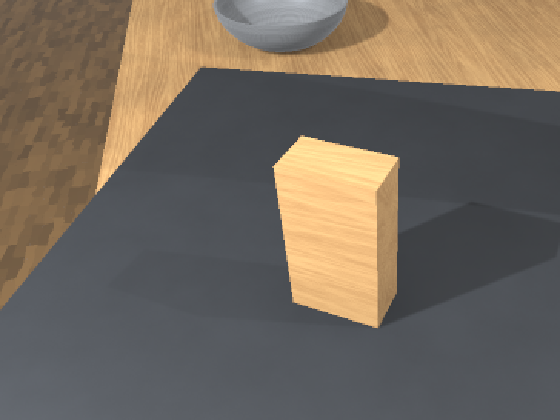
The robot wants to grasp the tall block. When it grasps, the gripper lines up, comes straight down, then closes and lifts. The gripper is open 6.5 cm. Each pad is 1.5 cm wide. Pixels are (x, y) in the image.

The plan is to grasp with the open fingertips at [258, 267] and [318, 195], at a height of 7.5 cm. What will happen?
A finger hits the tall block on the way in.
